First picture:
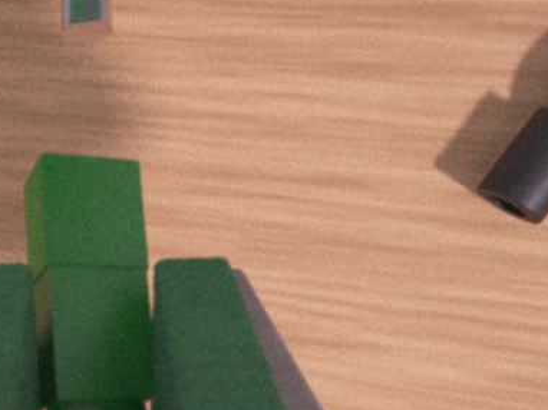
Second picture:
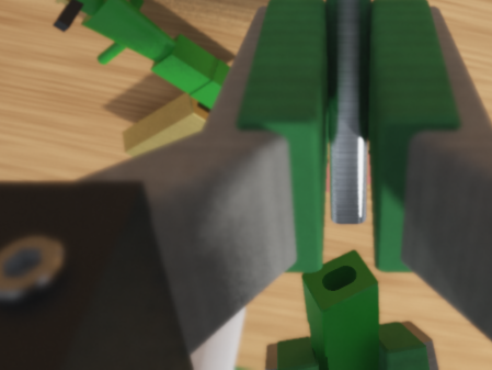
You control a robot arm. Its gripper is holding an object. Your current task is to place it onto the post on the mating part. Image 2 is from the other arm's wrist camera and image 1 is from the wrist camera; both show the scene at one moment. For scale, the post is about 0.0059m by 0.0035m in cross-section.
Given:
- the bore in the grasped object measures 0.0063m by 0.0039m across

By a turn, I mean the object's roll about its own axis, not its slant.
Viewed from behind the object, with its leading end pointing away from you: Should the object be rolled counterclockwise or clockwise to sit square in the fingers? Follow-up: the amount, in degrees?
counterclockwise, 18 deg
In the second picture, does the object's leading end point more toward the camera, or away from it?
toward
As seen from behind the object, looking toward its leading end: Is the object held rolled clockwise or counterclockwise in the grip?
clockwise
